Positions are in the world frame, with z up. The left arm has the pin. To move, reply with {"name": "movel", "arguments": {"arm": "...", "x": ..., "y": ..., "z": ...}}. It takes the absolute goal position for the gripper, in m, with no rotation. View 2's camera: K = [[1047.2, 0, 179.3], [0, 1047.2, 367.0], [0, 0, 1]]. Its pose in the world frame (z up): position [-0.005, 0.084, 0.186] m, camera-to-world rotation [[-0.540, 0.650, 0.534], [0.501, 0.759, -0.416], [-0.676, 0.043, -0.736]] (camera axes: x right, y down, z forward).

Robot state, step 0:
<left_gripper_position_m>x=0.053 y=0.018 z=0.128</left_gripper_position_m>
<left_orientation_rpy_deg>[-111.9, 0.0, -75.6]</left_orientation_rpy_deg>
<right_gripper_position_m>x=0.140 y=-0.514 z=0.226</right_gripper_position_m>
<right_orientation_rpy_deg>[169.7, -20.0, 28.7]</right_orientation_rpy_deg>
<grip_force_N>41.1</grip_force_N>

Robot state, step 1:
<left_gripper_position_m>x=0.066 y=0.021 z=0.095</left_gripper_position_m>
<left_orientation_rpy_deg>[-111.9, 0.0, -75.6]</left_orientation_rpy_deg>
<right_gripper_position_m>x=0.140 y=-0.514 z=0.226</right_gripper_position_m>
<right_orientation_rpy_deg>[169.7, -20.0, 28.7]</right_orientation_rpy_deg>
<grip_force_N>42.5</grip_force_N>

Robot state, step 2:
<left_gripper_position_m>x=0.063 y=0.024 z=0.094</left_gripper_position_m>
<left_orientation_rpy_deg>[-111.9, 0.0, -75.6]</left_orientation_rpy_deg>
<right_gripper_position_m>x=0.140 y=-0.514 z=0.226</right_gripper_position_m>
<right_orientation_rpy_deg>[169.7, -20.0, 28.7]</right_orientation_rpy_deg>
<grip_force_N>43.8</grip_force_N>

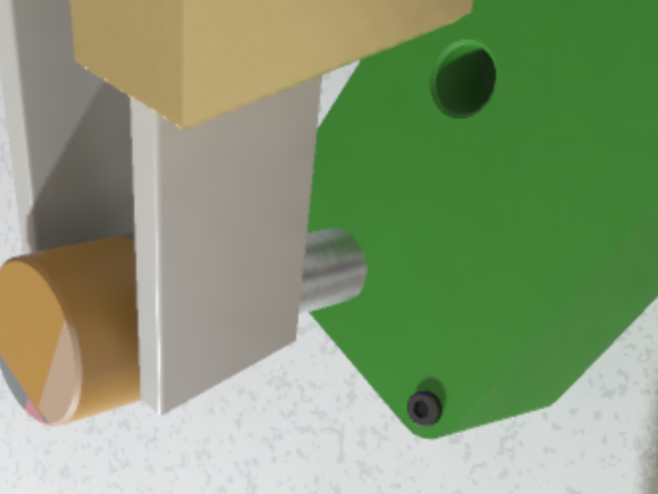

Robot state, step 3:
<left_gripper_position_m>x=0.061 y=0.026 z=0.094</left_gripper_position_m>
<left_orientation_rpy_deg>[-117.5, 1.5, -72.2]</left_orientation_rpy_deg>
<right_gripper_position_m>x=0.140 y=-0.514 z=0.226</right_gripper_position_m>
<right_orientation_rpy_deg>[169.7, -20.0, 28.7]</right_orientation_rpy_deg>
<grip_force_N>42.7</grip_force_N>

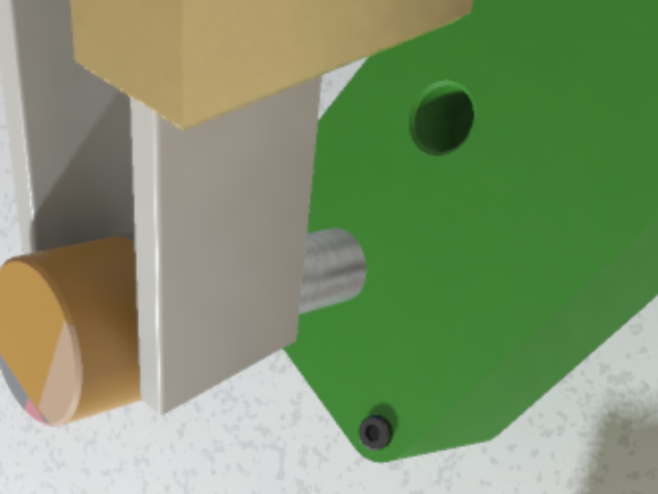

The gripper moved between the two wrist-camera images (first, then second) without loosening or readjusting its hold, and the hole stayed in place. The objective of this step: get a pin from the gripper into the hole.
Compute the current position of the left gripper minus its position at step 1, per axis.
x=-0.005 y=0.005 z=-0.001
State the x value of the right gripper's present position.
0.140
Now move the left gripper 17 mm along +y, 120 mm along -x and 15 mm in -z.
{"name": "movel", "arguments": {"arm": "left", "x": -0.059, "y": 0.043, "z": 0.079}}
